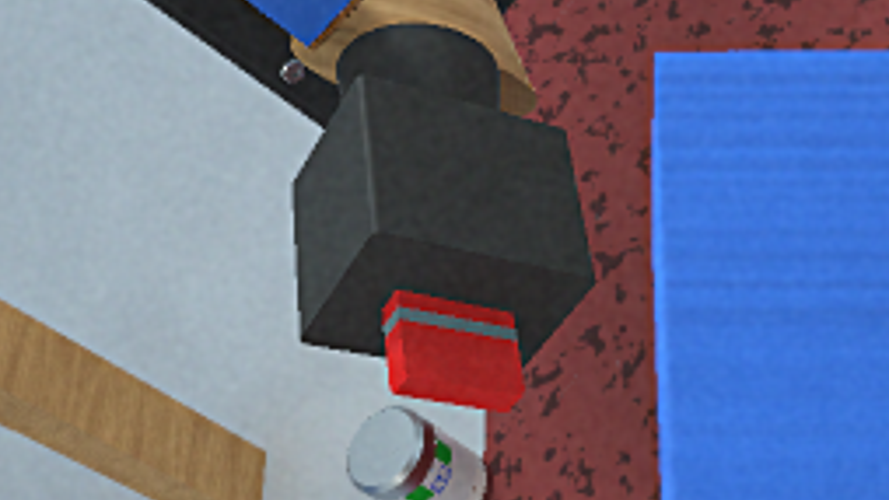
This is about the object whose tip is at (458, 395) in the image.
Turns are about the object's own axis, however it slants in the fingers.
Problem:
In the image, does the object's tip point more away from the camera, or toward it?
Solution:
Toward

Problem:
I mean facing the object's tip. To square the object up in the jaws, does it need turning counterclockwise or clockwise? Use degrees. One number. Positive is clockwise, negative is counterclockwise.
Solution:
26

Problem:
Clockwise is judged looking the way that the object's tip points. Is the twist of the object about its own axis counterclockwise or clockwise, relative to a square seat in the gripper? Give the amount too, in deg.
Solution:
Clockwise, 26°

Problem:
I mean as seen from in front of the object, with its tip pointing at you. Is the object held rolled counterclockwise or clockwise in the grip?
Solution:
Counterclockwise

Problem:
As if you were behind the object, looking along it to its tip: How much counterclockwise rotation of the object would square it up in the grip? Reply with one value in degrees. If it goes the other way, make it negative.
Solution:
26
